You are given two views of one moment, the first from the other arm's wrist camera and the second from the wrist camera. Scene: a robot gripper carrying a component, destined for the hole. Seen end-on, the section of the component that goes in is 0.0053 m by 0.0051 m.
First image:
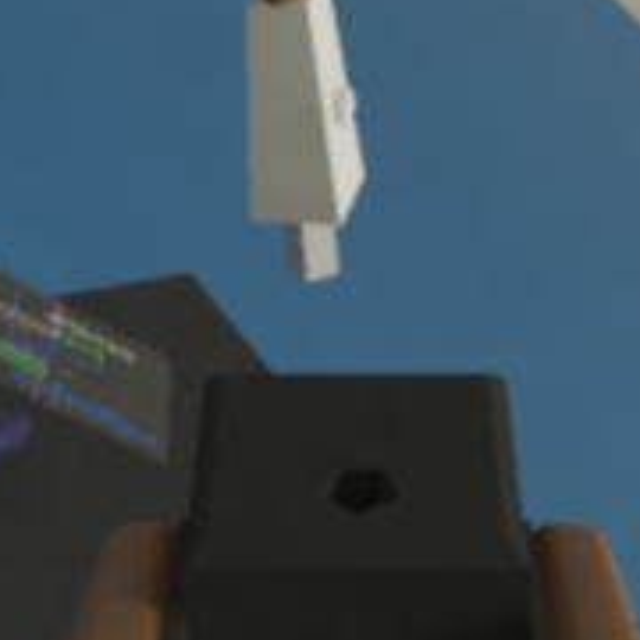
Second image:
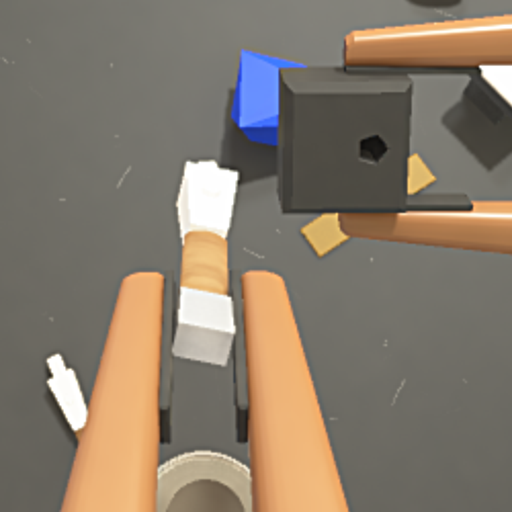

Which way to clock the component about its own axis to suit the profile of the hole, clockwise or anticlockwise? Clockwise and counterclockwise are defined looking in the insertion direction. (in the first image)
Anticlockwise

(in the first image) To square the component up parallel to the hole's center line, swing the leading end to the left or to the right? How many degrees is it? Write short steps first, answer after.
Leading end at [315, 267]
20 mm back along its center line: [297, 94]
If it were straight, that would be at [312, 95]
The difference has a component of 15.4 px to the left
At about 10.23 px/mm, that's 15.4 / 10.23 = 1.5 mm
Its rear end leans asin(1.5 / 20) = 4° that way, so its leading end points to the right
So: Left, 4°

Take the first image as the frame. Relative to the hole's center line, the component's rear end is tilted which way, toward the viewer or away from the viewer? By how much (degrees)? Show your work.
If it were straight, the component would be seen about 57° from end-on
It's seen about 58° from end-on
Its rear end leans 58 - 57 = 1° away from the viewer, so its leading end points toward the viewer
So: Away, 1°

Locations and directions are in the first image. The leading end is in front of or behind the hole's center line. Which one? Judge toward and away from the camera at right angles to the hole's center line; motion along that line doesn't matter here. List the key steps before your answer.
The first image: leading end at [315, 267], hole at [359, 487]
The second image: leading end at [207, 172], hole at [372, 149]
Let g be the gap along the axis, d the offset away from the first image's camera, and s the offset to the right in the first image
s ≈ -4.0 mm
In the first image it looks 22.5 mm out along the axis: 0.76 g + 0.65 d + 0.01 s = 22.5
In the second image it looks -31.8 mm across the axis (right is positive): -0.87 d + 0.5 s = -31.8
Solving: g = 0.4 mm, d = 34.3 mm
So: Behind
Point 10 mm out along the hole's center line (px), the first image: [359, 394]
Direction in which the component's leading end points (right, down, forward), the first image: [0.08, 0.86, 0.50]
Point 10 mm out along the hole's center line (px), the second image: [381, 164]
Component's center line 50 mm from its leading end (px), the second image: [203, 296]
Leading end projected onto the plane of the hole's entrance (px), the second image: [207, 171]
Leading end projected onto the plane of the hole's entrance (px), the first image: [315, 270]

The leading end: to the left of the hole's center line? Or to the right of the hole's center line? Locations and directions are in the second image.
Left

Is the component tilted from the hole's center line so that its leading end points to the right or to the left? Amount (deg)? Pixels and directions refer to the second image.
Right, 2°
